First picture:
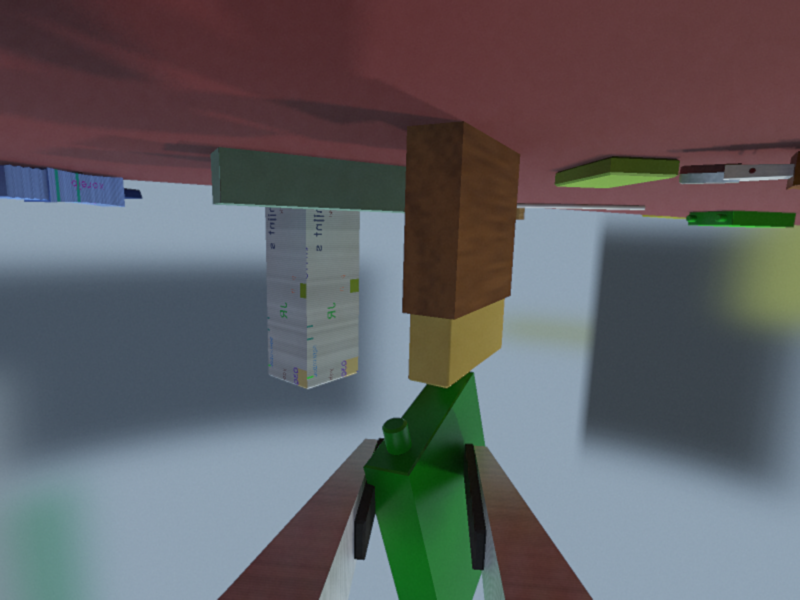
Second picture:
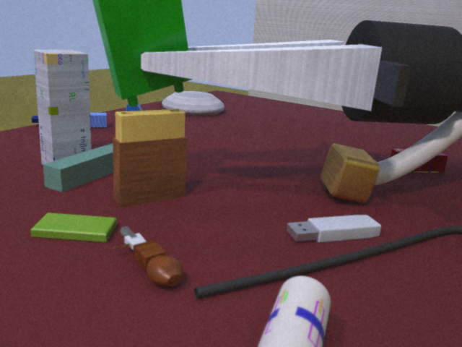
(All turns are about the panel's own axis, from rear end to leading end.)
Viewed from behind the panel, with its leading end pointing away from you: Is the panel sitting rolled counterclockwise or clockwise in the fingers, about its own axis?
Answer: Counterclockwise
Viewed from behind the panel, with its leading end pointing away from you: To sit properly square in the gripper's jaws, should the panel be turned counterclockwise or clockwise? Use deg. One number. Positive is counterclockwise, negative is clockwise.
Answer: -22
